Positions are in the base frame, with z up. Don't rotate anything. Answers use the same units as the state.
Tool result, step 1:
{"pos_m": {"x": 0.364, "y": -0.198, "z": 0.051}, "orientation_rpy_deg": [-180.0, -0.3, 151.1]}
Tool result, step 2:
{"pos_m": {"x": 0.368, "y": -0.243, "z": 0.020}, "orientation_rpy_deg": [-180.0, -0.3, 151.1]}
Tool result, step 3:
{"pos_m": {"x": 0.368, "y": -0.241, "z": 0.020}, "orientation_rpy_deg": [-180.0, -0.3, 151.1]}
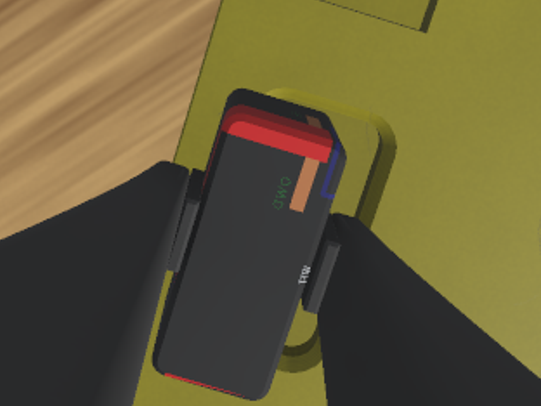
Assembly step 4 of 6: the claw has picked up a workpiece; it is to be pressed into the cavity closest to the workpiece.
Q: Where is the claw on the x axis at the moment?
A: 0.368

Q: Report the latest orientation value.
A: [-180.0, -0.3, 151.1]

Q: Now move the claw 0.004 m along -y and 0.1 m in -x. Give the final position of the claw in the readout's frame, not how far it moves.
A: {"x": 0.268, "y": -0.245, "z": 0.020}
